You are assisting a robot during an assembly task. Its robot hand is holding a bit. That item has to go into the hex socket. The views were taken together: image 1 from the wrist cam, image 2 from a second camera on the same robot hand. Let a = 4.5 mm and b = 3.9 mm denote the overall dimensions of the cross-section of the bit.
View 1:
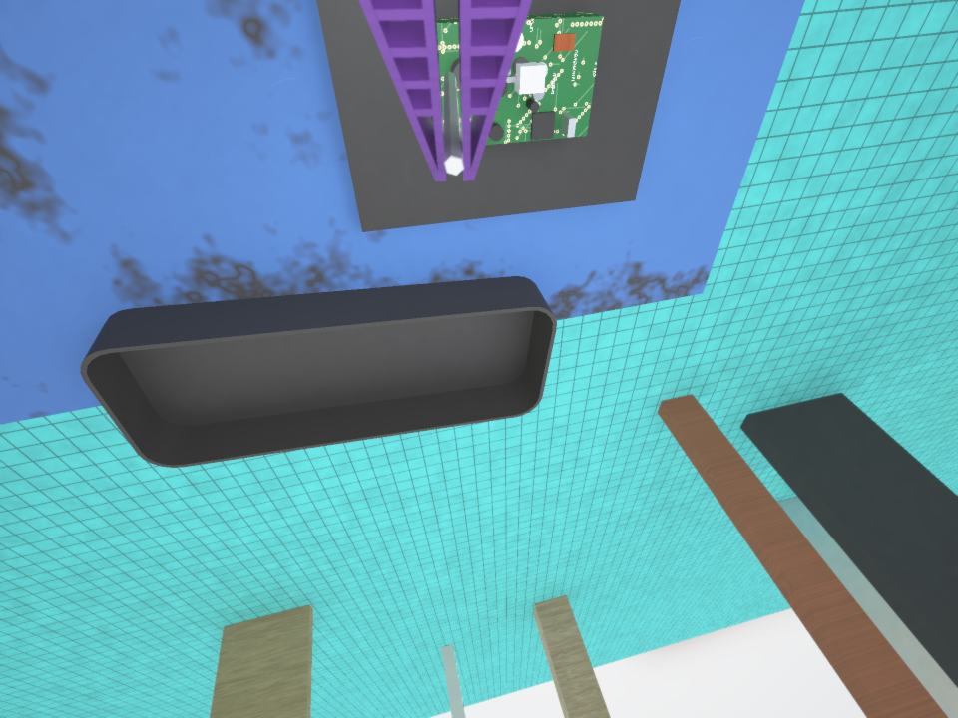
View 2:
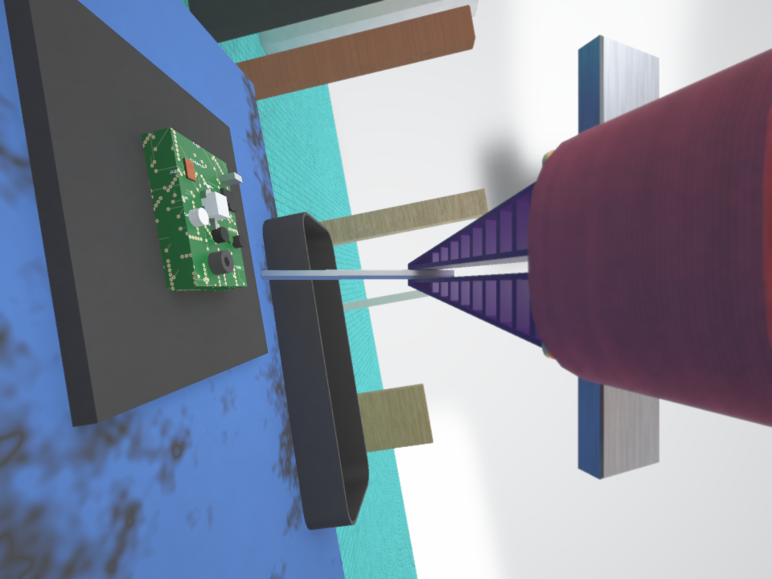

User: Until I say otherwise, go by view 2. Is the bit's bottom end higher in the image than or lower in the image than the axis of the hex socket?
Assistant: Lower
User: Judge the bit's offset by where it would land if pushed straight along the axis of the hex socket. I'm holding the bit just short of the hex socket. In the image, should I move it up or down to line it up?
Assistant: up
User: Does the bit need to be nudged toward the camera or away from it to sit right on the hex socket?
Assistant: Away from it
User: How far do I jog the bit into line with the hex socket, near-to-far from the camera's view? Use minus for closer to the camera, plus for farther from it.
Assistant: +4.4 mm
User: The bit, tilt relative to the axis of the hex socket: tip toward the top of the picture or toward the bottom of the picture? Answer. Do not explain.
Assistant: Up
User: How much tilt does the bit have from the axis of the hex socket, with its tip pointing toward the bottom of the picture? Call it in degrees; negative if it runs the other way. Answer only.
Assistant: -10.0
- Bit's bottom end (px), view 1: (450, 78)
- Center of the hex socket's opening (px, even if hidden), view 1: (466, 76)
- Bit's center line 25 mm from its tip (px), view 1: (450, 96)
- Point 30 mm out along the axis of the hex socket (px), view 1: (485, 95)
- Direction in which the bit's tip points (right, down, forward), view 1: [-0.06, -0.68, 0.73]
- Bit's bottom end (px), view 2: (262, 275)
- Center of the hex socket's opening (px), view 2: (227, 261)
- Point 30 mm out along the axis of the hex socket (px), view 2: (290, 249)
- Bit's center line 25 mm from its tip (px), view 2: (317, 274)
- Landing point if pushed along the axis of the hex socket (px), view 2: (227, 281)
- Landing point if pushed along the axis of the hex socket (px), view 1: (441, 68)
